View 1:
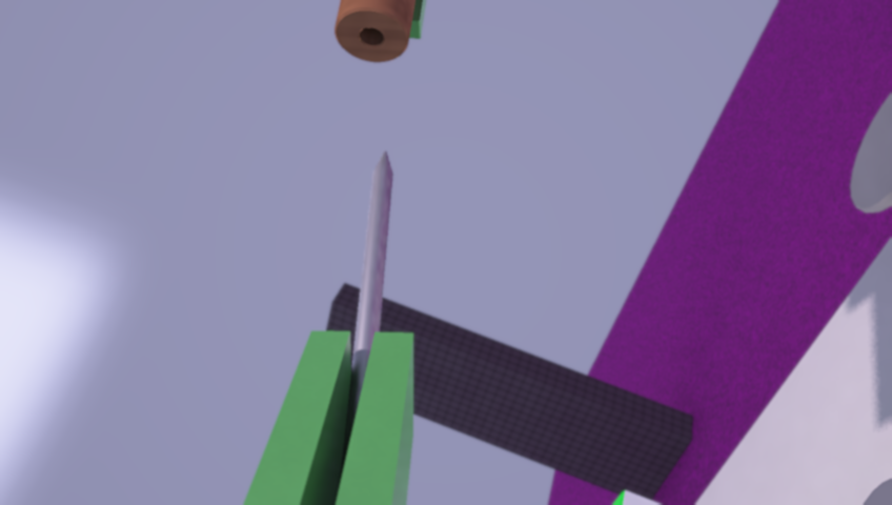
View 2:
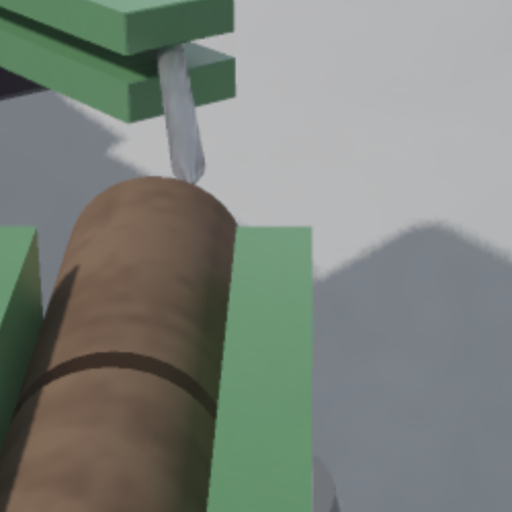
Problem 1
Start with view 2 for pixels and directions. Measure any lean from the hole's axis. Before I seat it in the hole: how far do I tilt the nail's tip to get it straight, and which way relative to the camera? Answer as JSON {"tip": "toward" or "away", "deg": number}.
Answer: {"tip": "away", "deg": 5}
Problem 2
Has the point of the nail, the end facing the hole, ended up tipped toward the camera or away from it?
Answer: Toward the camera
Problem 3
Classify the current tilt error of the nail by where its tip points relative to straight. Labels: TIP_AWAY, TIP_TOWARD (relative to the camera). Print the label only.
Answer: TIP_TOWARD
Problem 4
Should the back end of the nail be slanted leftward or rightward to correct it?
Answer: It should be slanted rightward.
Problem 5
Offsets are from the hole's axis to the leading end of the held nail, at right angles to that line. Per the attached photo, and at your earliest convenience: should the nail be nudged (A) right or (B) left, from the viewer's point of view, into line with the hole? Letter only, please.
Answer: B
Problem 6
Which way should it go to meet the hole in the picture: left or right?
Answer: Left
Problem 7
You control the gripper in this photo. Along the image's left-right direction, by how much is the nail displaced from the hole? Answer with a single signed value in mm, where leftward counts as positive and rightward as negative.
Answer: -1.7 mm
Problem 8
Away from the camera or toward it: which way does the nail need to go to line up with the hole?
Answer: toward
